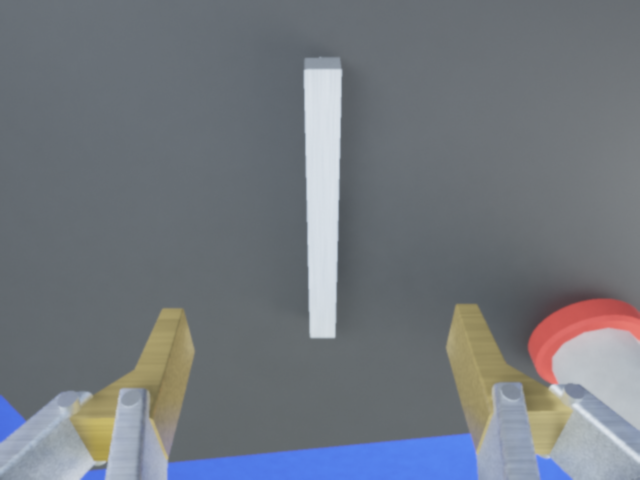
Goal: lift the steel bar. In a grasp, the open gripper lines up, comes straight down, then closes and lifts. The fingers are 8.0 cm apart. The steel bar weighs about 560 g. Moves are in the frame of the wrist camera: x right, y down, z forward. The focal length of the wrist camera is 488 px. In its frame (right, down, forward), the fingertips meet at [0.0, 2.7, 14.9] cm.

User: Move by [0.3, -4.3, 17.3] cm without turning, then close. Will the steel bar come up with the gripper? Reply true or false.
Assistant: true

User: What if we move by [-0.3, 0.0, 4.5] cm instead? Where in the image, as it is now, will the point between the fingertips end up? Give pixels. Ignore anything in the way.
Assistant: [312, 308]

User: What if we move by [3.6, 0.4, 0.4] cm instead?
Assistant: [433, 337]

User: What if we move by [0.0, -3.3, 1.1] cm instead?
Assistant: [320, 222]

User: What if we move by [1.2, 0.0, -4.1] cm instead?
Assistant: [374, 363]

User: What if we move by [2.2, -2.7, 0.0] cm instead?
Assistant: [393, 240]

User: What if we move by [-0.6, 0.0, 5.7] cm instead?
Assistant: [304, 304]

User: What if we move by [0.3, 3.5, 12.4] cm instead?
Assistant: [326, 350]
